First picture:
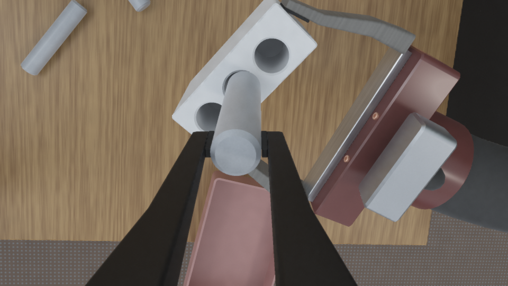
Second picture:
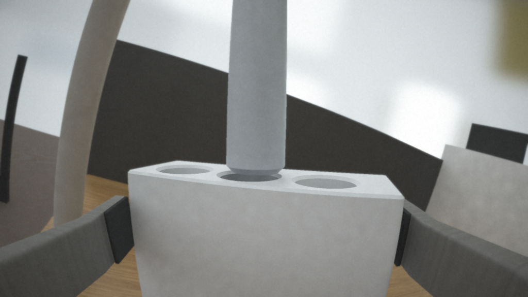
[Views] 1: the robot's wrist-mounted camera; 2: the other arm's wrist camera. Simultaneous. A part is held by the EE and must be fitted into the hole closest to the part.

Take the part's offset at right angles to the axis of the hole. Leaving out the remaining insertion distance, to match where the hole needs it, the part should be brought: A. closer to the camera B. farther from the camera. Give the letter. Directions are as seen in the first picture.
B

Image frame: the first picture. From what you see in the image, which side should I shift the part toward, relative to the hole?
The left

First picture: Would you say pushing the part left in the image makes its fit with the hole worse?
No

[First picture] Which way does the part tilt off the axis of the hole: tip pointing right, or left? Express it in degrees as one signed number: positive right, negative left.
+0.7
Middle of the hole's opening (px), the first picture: [241, 88]
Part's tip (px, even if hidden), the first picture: [244, 86]
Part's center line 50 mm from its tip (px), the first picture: [240, 115]
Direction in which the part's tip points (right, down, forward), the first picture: [0.01, -0.40, 0.92]
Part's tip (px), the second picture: [255, 171]
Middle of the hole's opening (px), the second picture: [249, 175]
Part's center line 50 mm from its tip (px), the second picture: [259, 26]
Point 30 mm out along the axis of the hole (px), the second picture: [251, 86]
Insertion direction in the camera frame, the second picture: [-0.03, 1.00, 0.08]
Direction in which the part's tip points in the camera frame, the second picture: [-0.02, 1.00, 0.07]
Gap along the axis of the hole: 1.5 mm
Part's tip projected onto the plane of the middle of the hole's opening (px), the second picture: [255, 175]
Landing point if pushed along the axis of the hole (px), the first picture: [244, 86]

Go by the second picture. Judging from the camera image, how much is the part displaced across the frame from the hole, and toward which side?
2.1 mm toward the right

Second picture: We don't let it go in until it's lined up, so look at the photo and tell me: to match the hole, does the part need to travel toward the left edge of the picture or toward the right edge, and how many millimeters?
Toward the left edge, 2.1 mm
